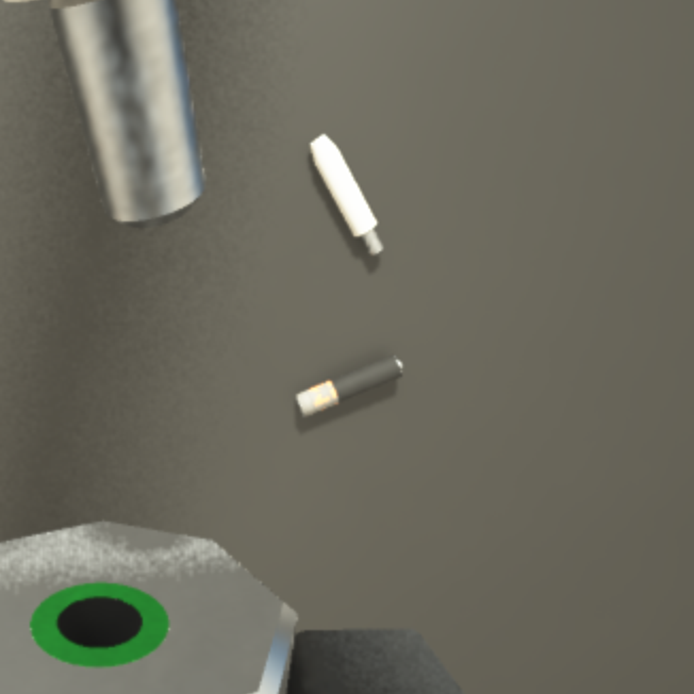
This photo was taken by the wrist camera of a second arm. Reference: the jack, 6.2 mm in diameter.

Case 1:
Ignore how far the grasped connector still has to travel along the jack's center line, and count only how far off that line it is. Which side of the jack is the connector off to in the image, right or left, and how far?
Right, 3.5 mm

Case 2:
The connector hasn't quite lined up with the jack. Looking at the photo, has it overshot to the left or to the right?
It has overshot to the right.

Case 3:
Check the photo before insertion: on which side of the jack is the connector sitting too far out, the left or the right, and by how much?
The right, 3.5 mm

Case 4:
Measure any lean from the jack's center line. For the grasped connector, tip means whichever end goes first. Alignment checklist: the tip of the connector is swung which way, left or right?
right

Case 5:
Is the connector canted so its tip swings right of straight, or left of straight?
Right

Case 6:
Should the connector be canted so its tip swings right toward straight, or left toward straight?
Left

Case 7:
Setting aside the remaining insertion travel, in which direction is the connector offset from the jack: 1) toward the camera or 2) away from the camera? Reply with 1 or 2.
1

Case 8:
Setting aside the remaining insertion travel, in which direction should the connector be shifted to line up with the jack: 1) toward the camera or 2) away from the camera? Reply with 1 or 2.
2

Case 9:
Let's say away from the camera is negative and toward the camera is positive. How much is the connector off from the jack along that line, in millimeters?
+0.6 mm

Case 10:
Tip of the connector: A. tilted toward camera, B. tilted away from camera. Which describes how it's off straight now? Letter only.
B

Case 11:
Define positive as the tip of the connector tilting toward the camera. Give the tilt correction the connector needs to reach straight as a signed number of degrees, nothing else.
20.3

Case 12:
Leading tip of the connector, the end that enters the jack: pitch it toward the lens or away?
Toward the lens
